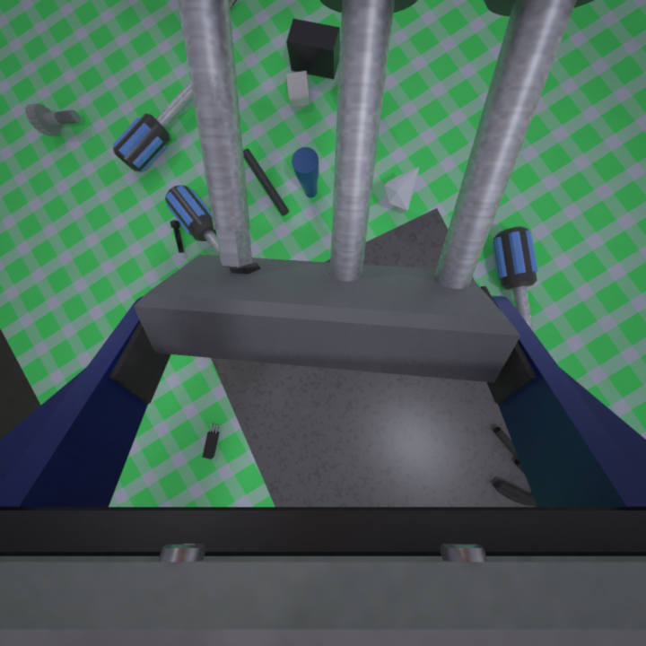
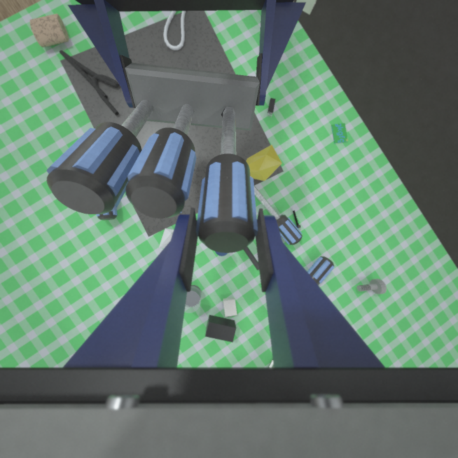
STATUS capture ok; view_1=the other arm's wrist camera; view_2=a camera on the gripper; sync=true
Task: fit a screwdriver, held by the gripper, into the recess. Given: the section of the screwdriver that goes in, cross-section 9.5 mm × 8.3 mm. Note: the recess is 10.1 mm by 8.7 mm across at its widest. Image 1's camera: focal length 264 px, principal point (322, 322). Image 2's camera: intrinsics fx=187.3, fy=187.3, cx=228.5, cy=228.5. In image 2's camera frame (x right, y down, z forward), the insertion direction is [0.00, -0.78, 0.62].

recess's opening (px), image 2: (227, 115)
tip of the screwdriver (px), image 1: (236, 264)
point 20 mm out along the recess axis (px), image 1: (234, 195)
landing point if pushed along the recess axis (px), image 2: (229, 111)
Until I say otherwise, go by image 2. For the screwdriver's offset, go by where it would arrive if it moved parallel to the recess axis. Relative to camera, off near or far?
Near
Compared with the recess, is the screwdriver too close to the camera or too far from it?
Too close
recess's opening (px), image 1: (244, 267)
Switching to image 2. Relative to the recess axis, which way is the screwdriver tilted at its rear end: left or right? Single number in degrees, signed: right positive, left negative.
0
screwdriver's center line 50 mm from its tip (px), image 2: (228, 152)
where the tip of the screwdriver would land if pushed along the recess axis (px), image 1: (237, 271)
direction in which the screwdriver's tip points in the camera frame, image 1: [-0.04, 0.87, 0.49]
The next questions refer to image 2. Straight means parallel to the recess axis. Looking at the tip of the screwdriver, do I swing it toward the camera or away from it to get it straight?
Away
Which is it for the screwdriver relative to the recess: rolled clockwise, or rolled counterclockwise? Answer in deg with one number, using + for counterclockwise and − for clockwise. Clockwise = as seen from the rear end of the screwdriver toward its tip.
0
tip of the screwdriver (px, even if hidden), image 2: (229, 112)
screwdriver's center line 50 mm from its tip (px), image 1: (206, 18)
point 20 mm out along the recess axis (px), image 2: (227, 126)
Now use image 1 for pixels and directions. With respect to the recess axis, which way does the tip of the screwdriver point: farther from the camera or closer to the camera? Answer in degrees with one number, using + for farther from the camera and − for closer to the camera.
-5
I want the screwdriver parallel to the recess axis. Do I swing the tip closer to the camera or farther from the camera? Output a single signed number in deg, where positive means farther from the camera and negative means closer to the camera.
5
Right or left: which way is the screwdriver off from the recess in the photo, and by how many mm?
Left, 2.2 mm
